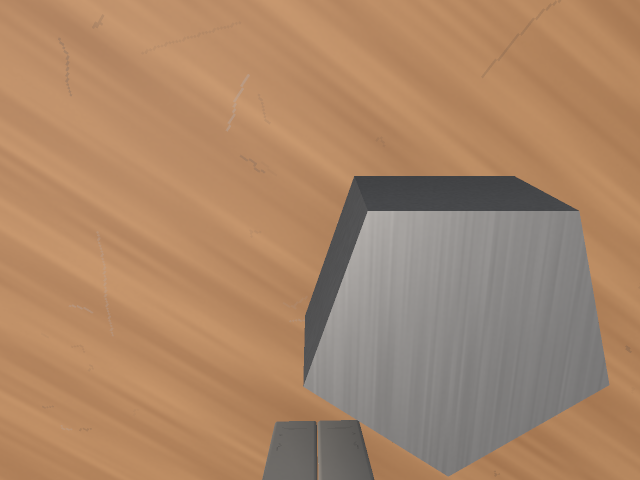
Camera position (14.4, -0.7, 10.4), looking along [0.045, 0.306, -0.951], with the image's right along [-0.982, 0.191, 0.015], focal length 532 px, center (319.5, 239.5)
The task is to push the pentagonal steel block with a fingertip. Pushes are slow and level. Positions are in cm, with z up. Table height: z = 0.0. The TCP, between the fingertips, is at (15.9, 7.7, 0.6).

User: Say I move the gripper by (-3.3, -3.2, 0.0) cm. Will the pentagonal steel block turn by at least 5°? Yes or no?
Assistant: Yes
